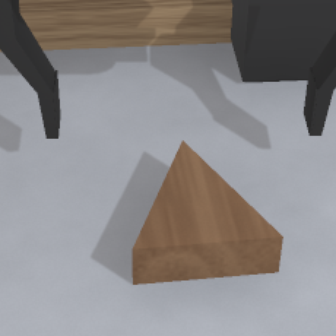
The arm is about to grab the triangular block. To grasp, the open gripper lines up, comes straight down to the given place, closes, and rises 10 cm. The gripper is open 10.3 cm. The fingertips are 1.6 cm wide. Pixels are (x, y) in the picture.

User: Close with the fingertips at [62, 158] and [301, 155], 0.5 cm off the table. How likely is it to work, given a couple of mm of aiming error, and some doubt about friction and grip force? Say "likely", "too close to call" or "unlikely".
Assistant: too close to call
